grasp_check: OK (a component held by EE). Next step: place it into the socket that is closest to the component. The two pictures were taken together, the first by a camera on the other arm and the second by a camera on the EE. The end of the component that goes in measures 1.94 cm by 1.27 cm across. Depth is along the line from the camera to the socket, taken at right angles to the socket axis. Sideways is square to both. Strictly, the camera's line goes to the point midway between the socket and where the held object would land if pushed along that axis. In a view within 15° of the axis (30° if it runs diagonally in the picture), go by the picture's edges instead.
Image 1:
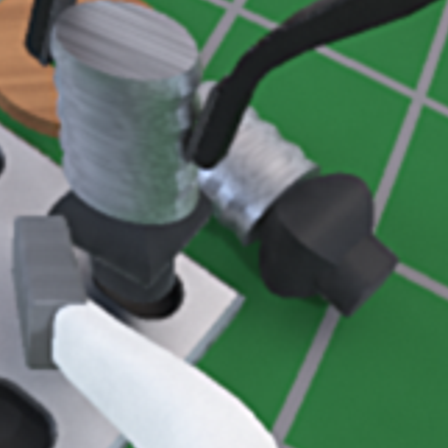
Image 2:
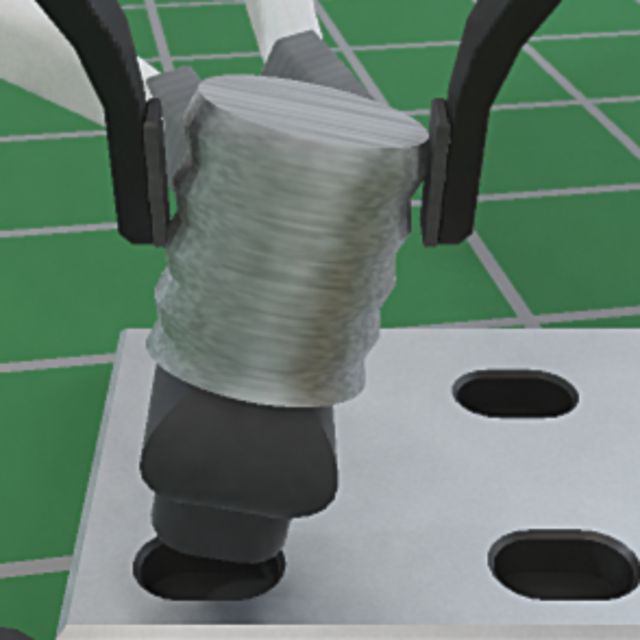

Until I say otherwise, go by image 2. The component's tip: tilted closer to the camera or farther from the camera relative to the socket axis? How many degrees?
0°

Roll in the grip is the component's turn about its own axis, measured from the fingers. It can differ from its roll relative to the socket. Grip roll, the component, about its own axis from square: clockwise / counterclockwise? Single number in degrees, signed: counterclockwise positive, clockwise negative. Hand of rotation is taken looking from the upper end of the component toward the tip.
0

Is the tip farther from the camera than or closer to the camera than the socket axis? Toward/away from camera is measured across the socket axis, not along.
Farther

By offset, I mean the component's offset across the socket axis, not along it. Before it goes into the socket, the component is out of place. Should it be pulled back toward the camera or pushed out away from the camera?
Pulled back

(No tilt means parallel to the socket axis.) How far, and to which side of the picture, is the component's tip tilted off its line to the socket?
12° to the left
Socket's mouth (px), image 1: [137, 280]
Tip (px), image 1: [131, 272]
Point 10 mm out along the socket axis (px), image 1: [146, 255]
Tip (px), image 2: [217, 530]
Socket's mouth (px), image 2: [209, 563]
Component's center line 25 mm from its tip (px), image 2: [251, 384]
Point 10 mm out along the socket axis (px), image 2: [206, 509]
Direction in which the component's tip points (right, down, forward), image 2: [-0.20, 0.80, 0.56]
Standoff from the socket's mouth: 4 mm
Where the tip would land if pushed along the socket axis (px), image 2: [218, 554]
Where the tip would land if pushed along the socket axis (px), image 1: [127, 283]

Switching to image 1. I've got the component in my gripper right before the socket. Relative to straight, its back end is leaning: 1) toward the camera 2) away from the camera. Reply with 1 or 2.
2
